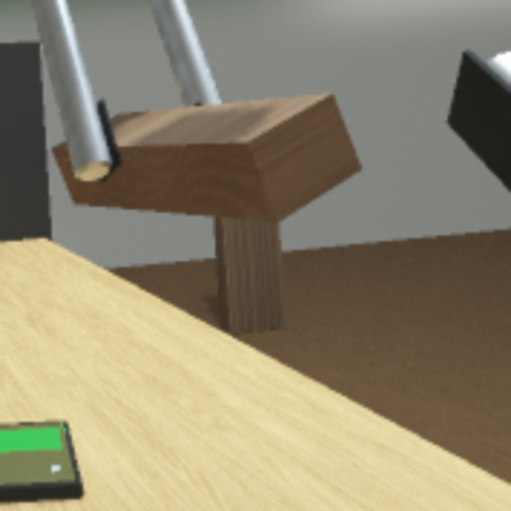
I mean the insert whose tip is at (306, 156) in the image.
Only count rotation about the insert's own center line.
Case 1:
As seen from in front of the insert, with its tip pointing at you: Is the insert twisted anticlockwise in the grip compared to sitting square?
yes
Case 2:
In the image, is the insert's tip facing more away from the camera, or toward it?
toward
